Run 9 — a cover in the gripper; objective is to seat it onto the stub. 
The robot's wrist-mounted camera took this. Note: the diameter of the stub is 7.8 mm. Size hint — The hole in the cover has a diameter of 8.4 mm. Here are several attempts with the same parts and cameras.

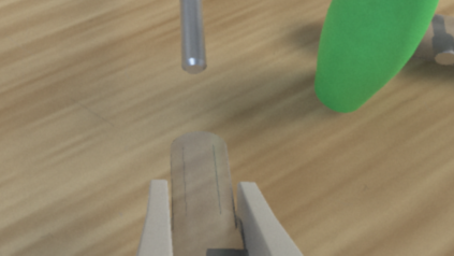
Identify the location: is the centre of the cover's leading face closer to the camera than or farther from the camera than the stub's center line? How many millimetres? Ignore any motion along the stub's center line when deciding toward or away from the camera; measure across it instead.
0.1 mm closer
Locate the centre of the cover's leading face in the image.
[198, 148]
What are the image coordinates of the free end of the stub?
[194, 69]

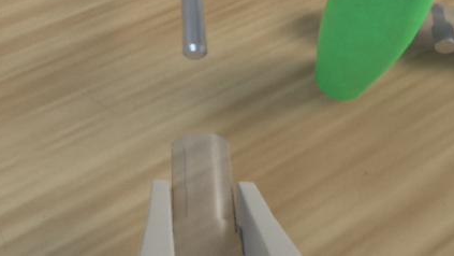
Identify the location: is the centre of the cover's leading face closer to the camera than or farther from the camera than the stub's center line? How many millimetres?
0.0 mm
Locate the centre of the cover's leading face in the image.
[199, 145]
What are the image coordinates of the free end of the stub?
[195, 55]

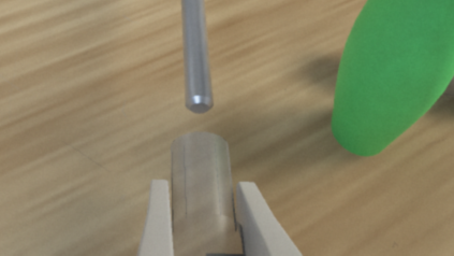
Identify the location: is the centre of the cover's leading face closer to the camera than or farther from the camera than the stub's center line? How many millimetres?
6.0 mm farther
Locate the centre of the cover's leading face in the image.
[199, 146]
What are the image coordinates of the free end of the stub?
[199, 108]

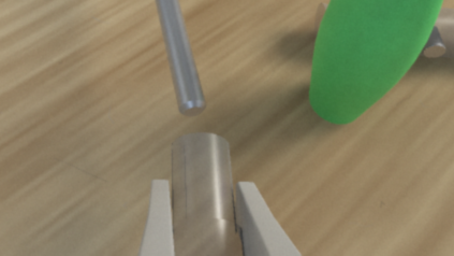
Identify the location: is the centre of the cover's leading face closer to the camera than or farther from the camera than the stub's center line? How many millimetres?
2.5 mm farther
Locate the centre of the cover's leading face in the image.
[199, 145]
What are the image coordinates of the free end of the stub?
[193, 111]

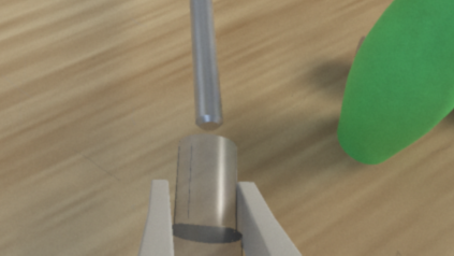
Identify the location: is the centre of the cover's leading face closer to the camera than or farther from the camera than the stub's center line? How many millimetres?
1.4 mm closer
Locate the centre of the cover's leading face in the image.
[207, 145]
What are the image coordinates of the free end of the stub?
[209, 126]

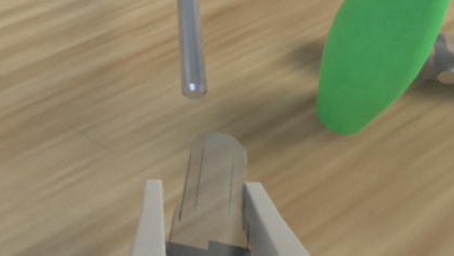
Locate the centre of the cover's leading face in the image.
[218, 152]
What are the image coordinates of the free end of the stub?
[194, 94]

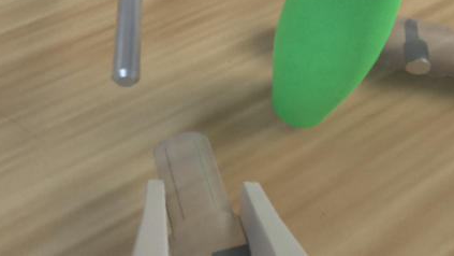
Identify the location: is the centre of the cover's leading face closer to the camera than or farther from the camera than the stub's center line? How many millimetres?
11.7 mm farther
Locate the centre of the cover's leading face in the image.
[180, 146]
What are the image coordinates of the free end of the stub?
[125, 81]

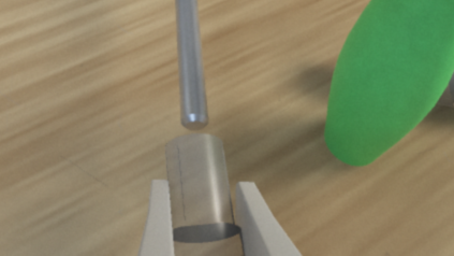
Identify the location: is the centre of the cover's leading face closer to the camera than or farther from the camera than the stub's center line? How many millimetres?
1.2 mm closer
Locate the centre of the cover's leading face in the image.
[193, 144]
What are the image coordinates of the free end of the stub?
[195, 125]
